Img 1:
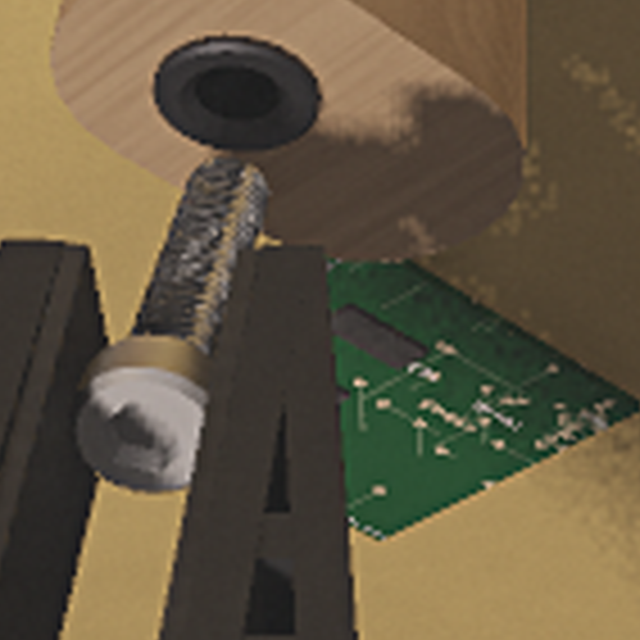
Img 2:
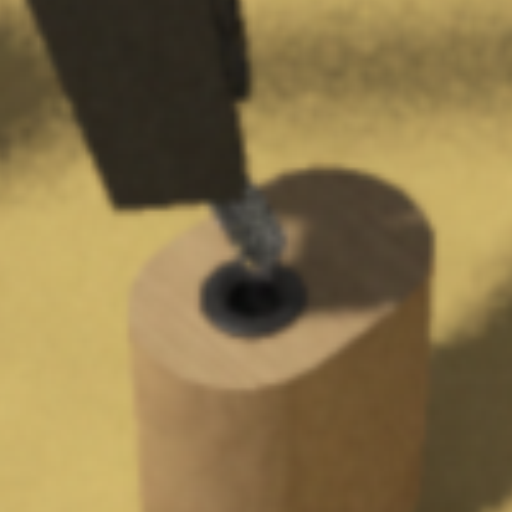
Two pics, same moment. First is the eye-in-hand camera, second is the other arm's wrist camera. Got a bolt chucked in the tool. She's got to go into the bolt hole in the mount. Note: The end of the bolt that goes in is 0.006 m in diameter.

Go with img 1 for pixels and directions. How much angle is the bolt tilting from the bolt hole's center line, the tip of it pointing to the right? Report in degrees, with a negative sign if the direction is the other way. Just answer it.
6
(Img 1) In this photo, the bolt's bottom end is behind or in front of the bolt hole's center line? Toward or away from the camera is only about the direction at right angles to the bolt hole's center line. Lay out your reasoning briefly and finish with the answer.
Img 1: tip at (228, 190), bolt hole at (236, 103)
Img 2: tip at (263, 248), bolt hole at (252, 292)
Let g be the gap along the axis, d the offset away from img 1's camera, and s the offset to the right in img 1
s ≈ 0.3 mm
In img 1 it looks 6.4 mm out along the axis: 0.76 g + 0.65 d = 6.4
In img 2 it looks 1.3 mm across the axis (right is positive): 0.98 d + 0.22 s = 1.3
Solving: g = 7.3 mm, d = 1.3 mm
So: Behind
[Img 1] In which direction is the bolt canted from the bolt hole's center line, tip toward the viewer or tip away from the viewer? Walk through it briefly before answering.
If it were straight, the bolt would be seen about 51° from end-on
It's seen about 31° from end-on
Its rear end leans 51 - 31 = 20° toward the viewer, so its tip points away from the viewer
So: Away
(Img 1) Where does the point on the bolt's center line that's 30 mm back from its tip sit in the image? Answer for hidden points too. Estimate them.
(145, 436)
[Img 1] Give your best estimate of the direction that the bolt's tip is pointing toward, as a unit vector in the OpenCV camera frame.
[-0.03, -0.46, 0.89]
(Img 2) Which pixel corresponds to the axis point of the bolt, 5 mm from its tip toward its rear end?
(246, 220)
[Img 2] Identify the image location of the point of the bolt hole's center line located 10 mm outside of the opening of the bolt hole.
(251, 231)
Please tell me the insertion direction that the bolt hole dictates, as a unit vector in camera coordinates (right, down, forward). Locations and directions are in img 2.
[0.08, 0.81, 0.58]
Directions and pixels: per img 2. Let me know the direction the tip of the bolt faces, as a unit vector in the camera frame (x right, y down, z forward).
[0.44, 0.73, 0.51]
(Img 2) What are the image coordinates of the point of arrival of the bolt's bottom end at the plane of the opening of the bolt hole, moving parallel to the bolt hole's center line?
(264, 292)
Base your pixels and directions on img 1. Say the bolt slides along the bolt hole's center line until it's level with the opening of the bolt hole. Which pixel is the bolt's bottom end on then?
(238, 114)
